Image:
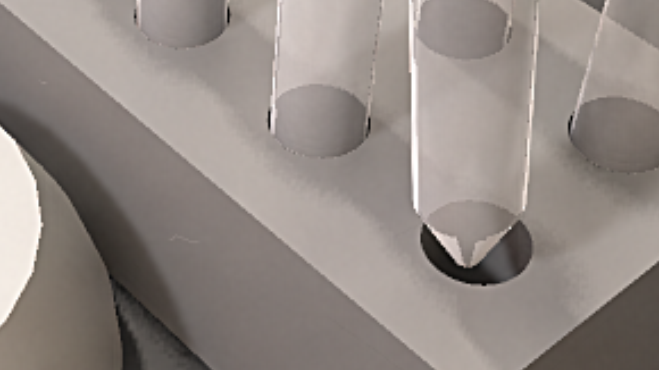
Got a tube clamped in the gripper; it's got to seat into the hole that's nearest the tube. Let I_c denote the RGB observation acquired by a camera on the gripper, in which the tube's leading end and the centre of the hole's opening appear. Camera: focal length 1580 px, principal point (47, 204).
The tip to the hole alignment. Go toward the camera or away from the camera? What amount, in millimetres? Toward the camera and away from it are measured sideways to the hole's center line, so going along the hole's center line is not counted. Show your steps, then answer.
Tip at (467, 256), hole at (476, 241)
Gap along the axis ≈ 1.2 mm
Pushed straight in, it lands at (465, 265)
Its miss has a component of 24.9 px toward the camera
Scale that way ≈ 9.11 px/mm
Offset = 24.9 / 9.11 = 2.7 mm
Answer: away, 2.7 mm
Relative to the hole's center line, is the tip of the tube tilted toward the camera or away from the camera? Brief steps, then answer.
Tip at (467, 256)
20 mm back along its center line: (471, 91)
If it were straight, that would be at (505, 87)
The difference has a component of 8.5 px toward the camera
At about 9.58 px/mm, that's 8.5 / 9.58 = 0.9 mm
Its upper end leans asin(0.9 / 20) = 3° that way, so its tip points away from the camera
Answer: away
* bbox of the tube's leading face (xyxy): [454, 245, 481, 266]
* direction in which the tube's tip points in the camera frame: [0.18, 0.63, 0.75]
